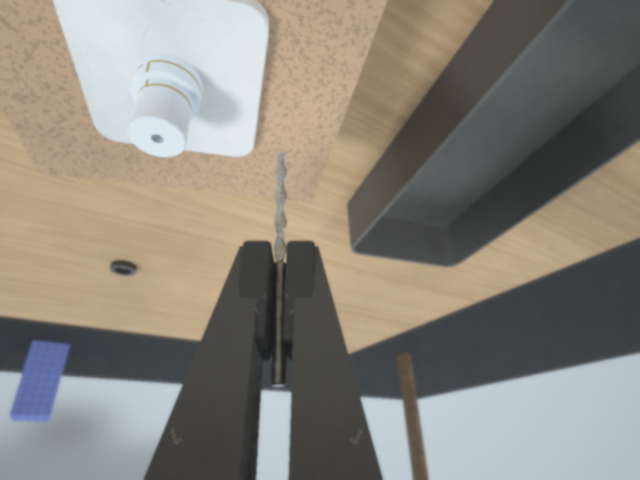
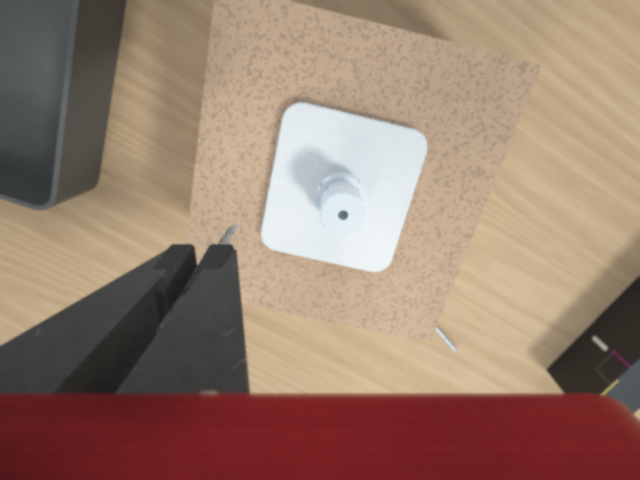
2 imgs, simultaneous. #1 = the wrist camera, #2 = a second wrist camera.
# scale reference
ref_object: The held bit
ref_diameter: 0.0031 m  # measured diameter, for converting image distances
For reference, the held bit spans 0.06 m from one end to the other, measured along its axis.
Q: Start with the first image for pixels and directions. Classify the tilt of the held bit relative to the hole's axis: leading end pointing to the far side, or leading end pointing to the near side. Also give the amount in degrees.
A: 0.0 deg

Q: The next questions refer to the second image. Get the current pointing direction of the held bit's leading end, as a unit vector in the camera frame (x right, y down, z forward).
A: [0.03, -0.37, 0.93]

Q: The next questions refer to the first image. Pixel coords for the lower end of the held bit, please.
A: (281, 154)

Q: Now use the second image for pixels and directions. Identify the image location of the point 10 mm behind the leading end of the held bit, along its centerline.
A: (226, 238)

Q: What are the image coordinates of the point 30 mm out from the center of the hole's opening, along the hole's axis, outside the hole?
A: (347, 248)

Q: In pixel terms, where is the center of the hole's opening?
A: (343, 215)

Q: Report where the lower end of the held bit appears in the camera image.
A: (234, 227)

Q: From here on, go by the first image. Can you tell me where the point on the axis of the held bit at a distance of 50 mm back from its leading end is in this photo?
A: (279, 337)

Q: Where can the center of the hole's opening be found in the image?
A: (157, 138)

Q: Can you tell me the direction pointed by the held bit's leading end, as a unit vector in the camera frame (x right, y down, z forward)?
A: [-0.03, -0.87, 0.49]

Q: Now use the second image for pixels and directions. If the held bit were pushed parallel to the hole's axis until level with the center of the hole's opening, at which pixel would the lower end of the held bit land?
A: (239, 219)

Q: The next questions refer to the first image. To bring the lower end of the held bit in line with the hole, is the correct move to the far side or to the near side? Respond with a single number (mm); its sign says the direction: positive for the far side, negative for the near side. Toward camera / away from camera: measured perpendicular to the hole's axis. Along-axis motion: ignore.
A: 12

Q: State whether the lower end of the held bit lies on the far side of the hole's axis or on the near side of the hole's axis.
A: near side

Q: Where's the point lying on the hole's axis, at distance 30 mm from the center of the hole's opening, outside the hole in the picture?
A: (137, 229)

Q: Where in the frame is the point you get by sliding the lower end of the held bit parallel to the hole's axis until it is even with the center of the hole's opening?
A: (281, 131)
